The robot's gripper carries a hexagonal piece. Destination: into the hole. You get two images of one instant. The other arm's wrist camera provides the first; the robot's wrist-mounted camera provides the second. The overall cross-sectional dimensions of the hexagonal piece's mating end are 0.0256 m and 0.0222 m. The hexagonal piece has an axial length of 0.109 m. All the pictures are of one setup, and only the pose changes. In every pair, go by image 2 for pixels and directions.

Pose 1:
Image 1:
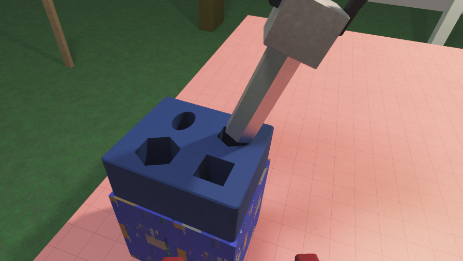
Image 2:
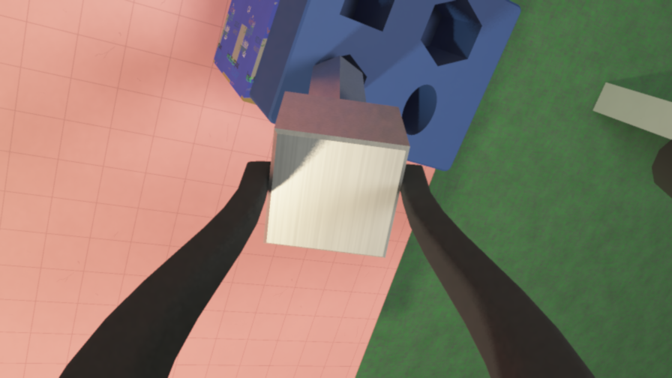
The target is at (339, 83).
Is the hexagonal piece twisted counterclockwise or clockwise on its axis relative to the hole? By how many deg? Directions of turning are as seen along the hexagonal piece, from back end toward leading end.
14.3° counterclockwise
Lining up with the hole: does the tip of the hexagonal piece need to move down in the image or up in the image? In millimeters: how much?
1 mm down
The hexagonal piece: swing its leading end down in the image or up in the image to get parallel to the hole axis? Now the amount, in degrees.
2.5° down
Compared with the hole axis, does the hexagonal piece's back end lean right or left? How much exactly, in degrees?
20.5° left
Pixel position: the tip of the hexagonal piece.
(335, 83)
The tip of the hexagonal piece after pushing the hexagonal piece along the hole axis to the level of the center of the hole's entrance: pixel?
(332, 81)
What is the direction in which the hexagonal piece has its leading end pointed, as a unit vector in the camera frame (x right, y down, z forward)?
[0.01, -0.46, 0.89]
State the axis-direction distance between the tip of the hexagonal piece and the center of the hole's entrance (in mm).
5

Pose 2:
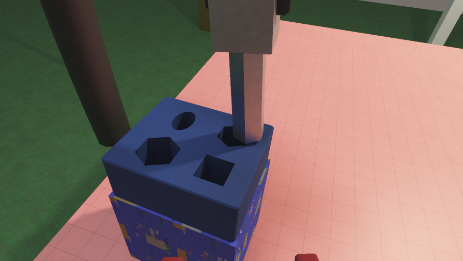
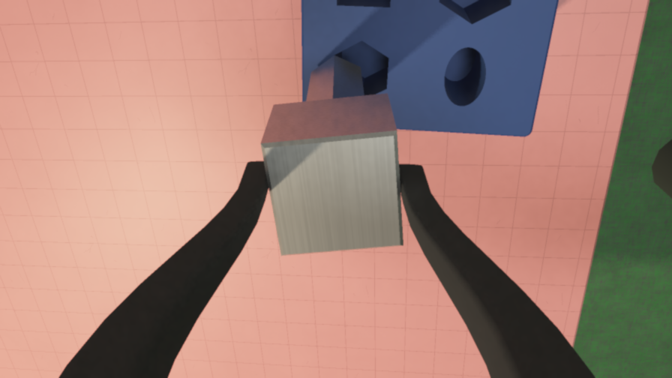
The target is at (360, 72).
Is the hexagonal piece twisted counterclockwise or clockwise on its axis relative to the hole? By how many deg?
7.1° counterclockwise
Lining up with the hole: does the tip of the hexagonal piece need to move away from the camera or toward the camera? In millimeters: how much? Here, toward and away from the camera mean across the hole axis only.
7 mm toward
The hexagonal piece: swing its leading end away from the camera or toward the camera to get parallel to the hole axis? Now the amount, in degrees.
2.3° toward
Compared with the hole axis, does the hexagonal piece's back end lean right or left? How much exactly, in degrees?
5.5° right
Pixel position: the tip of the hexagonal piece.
(337, 83)
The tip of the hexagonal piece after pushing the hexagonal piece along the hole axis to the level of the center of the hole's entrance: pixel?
(337, 81)
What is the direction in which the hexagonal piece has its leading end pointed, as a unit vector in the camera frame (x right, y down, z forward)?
[0.01, -0.46, 0.89]
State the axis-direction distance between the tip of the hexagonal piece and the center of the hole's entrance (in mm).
2

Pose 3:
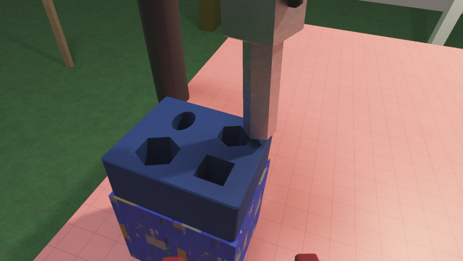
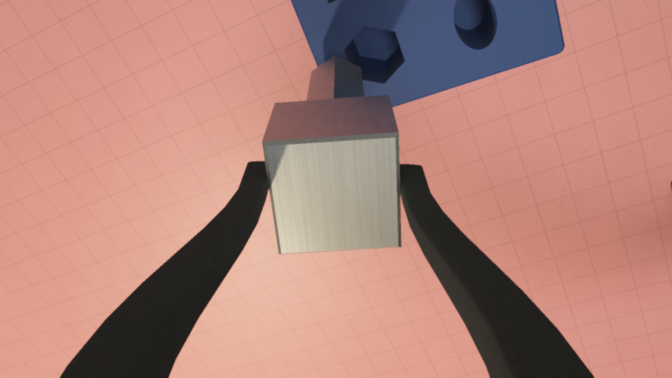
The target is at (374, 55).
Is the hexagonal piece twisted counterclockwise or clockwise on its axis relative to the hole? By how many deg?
16.8° clockwise
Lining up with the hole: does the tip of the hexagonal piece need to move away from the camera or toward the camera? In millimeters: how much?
14 mm toward
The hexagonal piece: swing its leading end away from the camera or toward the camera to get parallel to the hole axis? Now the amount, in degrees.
2.7° toward
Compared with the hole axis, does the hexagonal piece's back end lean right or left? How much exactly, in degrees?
4.8° right
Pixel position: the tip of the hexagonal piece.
(337, 83)
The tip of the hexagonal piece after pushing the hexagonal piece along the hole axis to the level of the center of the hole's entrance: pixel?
(339, 76)
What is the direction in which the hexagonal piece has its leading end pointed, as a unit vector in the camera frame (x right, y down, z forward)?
[0.01, -0.46, 0.89]
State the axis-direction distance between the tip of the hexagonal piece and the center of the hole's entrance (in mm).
9

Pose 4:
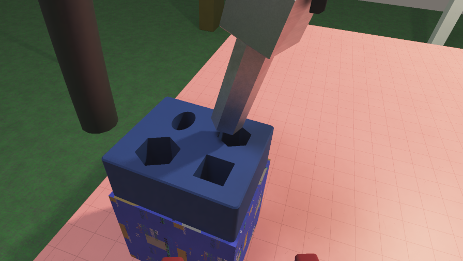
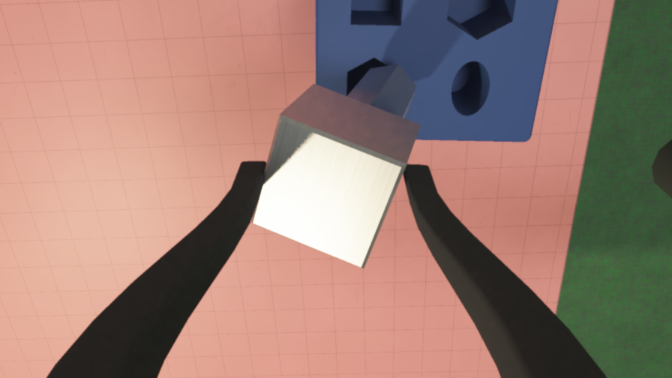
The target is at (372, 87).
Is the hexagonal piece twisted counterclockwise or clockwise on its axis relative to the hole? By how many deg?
15.8° clockwise
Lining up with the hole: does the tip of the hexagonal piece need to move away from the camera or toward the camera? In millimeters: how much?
1 mm away
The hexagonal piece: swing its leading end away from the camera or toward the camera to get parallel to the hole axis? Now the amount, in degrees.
5.0° toward
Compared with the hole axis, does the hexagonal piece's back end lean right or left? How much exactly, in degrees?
13.4° left
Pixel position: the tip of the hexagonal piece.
(388, 90)
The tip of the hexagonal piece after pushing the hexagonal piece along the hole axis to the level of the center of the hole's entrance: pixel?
(386, 82)
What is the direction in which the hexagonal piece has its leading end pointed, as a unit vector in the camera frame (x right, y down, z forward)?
[0.25, -0.42, 0.87]
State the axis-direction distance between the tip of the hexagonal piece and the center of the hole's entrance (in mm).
13

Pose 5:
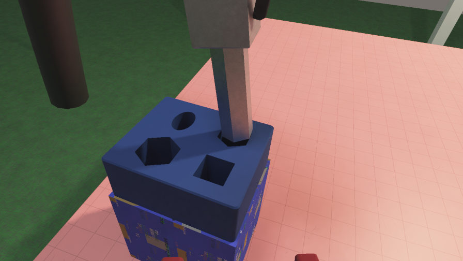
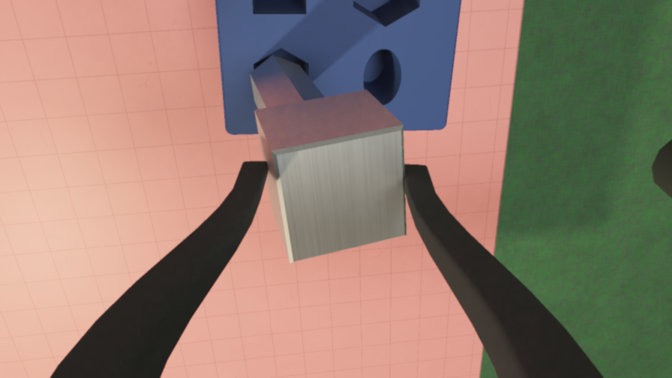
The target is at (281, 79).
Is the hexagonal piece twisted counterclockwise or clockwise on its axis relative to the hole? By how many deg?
6.5° counterclockwise
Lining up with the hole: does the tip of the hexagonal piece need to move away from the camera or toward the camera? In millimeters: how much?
1 mm toward
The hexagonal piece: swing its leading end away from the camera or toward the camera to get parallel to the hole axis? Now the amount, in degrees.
0.5° away
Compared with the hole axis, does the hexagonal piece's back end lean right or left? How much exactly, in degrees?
9.2° right
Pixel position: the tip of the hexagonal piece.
(276, 83)
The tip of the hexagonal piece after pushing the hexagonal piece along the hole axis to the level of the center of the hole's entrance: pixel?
(276, 80)
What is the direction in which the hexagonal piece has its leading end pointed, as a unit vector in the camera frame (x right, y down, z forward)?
[-0.27, -0.45, 0.85]
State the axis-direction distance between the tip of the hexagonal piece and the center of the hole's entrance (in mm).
4

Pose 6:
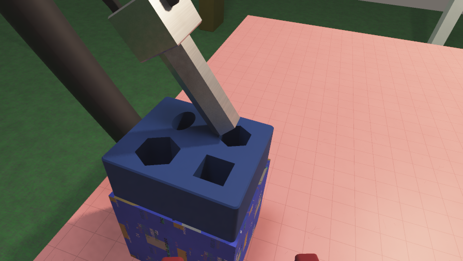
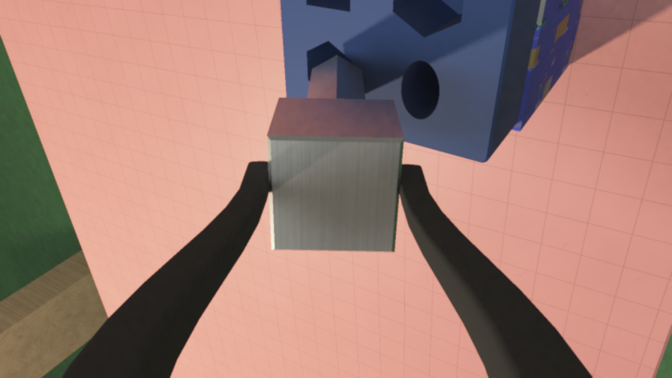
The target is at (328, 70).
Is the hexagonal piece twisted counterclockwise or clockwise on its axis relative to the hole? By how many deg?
0.0°
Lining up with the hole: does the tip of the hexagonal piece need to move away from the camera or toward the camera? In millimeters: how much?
5 mm away
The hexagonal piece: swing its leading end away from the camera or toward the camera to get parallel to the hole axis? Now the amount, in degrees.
29.6° toward
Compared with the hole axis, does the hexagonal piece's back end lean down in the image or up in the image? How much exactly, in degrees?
13.3° down
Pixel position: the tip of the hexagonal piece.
(336, 83)
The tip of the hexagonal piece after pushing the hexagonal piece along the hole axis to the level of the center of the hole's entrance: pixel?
(344, 78)
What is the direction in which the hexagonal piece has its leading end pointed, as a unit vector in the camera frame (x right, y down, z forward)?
[0.01, -0.46, 0.89]
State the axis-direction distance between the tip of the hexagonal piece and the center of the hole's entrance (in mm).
7
